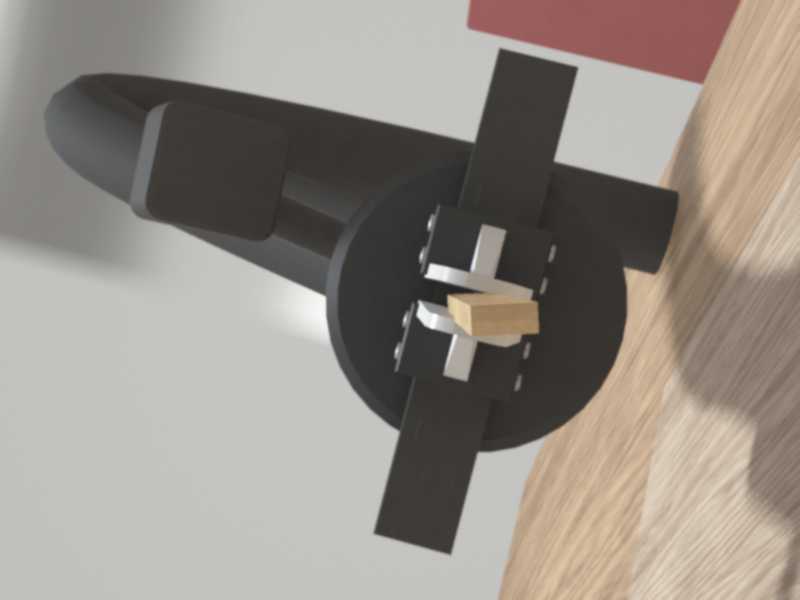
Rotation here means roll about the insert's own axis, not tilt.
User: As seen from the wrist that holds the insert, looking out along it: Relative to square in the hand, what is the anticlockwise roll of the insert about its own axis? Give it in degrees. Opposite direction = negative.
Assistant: -17.4

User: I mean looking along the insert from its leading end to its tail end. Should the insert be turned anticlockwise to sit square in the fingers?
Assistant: No

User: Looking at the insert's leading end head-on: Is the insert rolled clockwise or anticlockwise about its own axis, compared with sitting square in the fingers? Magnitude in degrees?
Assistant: Anticlockwise, 17.4 degrees
